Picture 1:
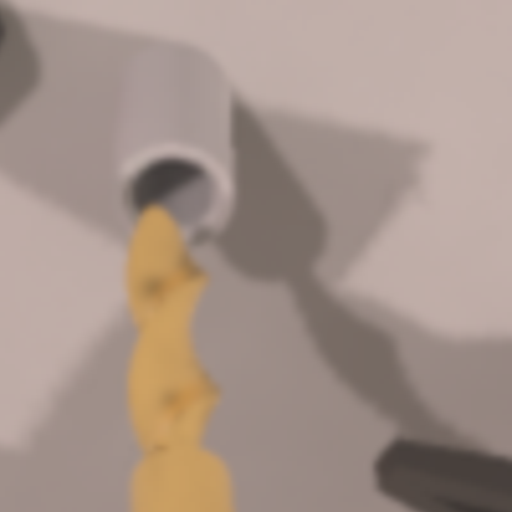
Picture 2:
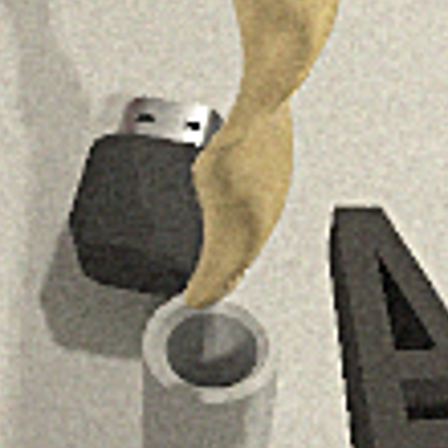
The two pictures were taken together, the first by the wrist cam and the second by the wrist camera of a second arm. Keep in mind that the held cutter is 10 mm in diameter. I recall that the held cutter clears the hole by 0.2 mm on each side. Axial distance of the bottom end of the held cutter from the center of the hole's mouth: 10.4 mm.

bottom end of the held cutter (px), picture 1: (165, 241)
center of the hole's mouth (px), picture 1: (172, 198)
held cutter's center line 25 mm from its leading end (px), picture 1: (172, 347)
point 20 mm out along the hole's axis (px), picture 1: (172, 290)
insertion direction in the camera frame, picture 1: [-0.03, -0.72, 0.70]
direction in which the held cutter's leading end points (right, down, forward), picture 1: [-0.07, -0.64, 0.77]
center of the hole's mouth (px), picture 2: (212, 344)
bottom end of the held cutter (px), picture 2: (216, 279)
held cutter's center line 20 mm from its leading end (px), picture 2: (247, 151)
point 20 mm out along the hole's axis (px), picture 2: (220, 230)
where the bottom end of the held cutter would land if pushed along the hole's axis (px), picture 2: (212, 337)
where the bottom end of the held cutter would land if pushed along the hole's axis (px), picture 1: (165, 195)
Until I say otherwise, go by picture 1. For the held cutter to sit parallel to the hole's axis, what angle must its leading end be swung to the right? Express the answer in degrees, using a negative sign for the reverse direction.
2
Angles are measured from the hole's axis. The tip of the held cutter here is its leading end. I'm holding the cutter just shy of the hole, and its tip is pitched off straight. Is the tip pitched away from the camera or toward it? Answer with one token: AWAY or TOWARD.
AWAY
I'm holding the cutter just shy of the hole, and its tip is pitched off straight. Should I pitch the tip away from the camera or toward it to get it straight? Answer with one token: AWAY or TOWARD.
TOWARD
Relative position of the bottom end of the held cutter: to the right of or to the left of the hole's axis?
left
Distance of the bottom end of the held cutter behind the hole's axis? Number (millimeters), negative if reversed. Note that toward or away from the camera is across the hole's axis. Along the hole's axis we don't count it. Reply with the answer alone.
-0.5
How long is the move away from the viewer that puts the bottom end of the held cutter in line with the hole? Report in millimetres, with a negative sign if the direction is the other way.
0.5
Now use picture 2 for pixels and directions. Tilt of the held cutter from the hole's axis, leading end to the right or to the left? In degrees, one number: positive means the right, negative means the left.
-6
